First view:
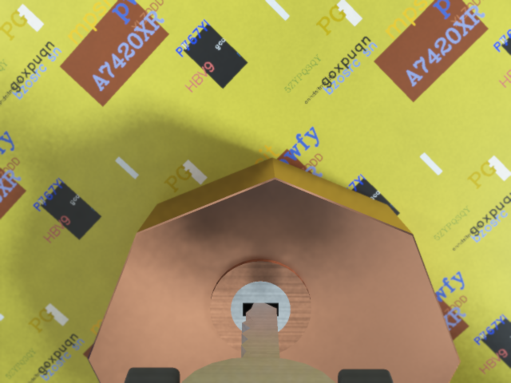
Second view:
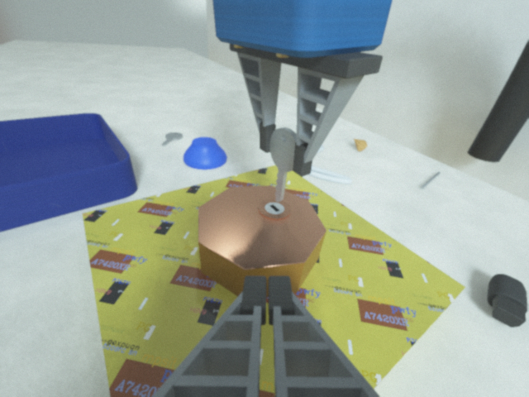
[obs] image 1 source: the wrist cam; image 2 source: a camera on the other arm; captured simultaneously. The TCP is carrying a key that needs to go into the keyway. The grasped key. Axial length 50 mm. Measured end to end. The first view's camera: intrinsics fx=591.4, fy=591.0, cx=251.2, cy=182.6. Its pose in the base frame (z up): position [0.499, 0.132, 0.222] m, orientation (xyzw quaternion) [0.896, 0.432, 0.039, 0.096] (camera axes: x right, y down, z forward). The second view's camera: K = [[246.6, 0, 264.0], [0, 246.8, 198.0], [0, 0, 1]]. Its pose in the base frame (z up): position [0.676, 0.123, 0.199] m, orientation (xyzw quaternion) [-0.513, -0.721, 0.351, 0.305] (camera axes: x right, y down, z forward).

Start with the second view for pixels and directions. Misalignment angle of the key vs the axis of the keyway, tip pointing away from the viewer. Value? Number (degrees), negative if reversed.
0.0
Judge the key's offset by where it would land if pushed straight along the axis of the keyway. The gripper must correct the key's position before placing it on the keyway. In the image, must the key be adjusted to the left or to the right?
To the left
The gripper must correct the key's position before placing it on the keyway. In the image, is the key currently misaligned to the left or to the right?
To the right
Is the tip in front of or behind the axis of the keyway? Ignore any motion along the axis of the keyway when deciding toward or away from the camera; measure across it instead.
behind
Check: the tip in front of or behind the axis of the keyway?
behind
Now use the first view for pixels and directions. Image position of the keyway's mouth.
(260, 309)
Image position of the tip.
(258, 308)
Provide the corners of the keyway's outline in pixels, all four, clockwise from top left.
(242, 302), (278, 302), (278, 316), (242, 316)
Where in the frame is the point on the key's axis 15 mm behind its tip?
(258, 340)
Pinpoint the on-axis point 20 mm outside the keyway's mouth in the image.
(260, 353)
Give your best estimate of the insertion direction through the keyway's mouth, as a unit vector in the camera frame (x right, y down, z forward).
[0.01, -0.20, 0.98]
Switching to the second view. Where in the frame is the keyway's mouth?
(274, 208)
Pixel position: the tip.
(277, 200)
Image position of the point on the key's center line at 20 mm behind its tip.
(281, 175)
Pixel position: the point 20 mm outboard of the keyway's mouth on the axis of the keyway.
(277, 183)
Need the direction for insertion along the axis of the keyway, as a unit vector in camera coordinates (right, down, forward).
[-0.08, 0.82, 0.57]
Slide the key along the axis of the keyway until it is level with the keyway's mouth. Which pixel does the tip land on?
(277, 206)
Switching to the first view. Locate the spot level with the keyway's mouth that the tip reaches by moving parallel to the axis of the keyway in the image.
(259, 298)
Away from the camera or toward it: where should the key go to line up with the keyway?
Away from it
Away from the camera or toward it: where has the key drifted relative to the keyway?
Toward it
